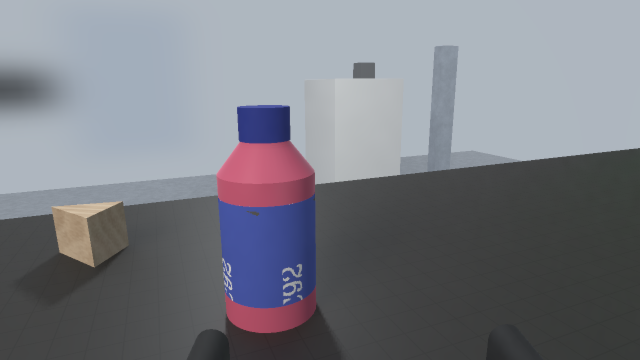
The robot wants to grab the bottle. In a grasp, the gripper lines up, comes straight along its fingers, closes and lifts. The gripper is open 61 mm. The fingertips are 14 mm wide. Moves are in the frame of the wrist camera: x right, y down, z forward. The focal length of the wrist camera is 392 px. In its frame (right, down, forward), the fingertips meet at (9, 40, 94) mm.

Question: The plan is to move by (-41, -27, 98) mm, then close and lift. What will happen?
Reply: The fingers miss it, and close on air.

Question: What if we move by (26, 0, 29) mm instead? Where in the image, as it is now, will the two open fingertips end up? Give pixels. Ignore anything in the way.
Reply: (334, 310) and (527, 307)

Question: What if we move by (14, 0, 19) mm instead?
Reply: (296, 321) and (505, 317)

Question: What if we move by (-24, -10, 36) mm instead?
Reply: (182, 273) and (366, 271)
